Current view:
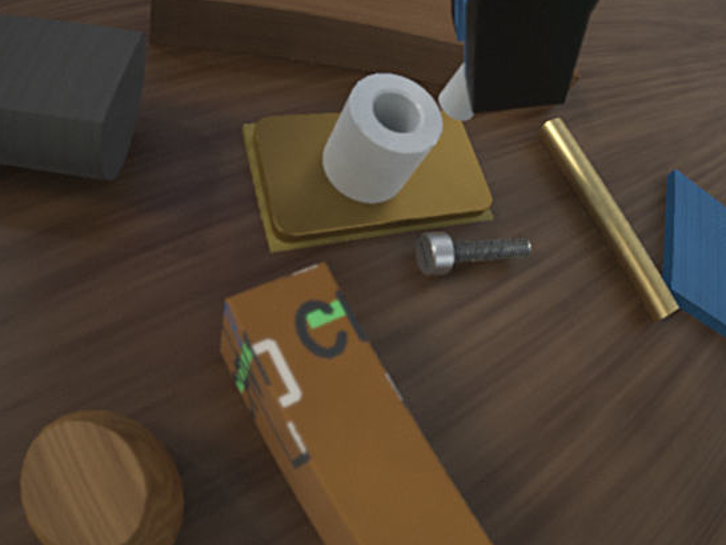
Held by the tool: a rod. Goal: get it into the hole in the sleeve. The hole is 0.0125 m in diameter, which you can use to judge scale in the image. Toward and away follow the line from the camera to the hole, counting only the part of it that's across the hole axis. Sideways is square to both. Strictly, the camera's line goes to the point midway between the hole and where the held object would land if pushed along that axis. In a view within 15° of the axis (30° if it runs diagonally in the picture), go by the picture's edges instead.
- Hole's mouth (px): x=398, y=110
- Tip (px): x=455, y=106
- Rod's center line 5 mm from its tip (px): x=465, y=94
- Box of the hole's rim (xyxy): [373, 90, 421, 131]
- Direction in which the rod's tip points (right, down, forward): [-0.48, 0.37, 0.79]
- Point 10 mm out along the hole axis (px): x=414, y=84
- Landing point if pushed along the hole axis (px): x=447, y=117

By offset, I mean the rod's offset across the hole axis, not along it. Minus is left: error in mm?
10.8 mm

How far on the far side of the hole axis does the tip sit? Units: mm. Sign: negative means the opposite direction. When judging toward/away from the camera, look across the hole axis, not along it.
7.8
